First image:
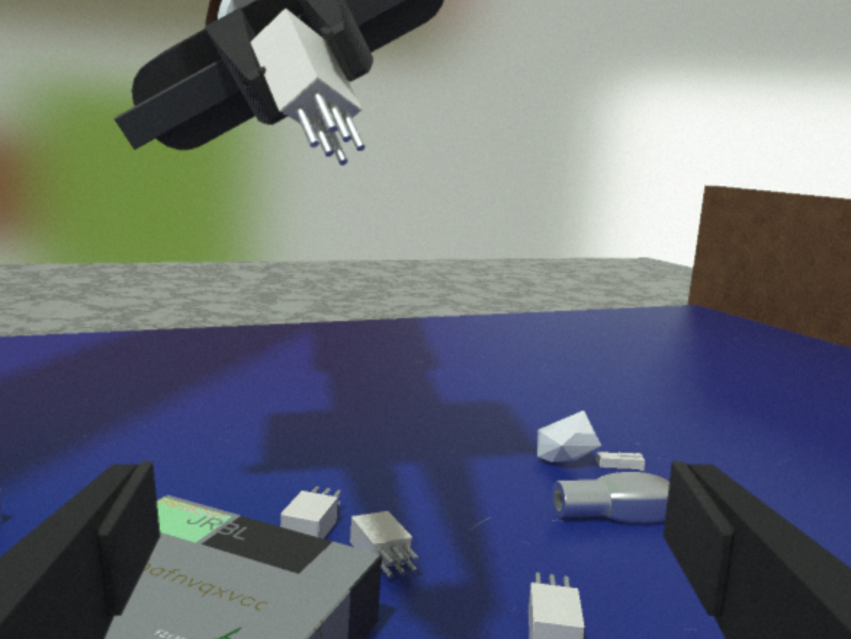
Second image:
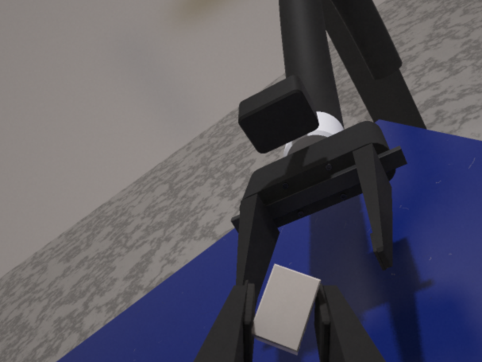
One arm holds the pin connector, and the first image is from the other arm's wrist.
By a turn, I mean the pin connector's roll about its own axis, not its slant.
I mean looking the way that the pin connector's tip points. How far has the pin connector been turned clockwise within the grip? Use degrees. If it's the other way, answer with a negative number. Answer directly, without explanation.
20
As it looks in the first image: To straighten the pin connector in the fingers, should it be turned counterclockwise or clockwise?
clockwise
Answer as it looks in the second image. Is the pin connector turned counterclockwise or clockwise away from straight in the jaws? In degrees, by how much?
clockwise, 20 degrees
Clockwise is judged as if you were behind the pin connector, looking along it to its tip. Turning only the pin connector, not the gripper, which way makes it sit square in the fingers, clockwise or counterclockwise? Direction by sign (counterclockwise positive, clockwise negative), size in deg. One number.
20
